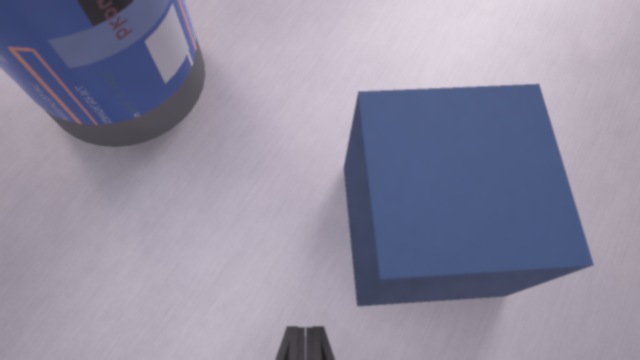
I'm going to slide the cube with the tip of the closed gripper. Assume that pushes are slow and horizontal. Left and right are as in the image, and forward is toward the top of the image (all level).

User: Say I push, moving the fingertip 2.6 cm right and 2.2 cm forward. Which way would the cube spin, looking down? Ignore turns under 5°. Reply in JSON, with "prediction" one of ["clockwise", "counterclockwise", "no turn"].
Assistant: {"prediction": "counterclockwise"}

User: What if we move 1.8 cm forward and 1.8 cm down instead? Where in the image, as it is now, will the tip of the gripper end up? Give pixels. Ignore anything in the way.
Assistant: (306, 277)

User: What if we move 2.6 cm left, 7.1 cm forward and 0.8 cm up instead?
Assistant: (218, 76)

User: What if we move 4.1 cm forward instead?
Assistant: (307, 182)
